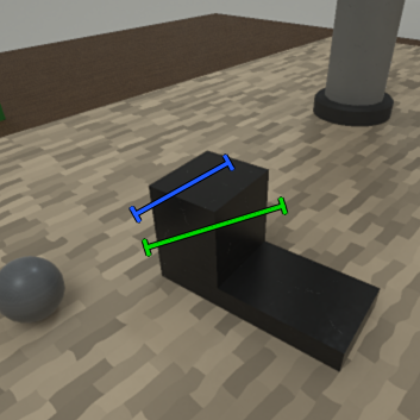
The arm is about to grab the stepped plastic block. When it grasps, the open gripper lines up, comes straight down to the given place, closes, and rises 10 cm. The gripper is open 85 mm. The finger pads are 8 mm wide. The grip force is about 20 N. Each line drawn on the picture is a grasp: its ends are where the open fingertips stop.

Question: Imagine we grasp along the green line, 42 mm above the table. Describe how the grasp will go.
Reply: It's held firmly, and lifts cleanly.
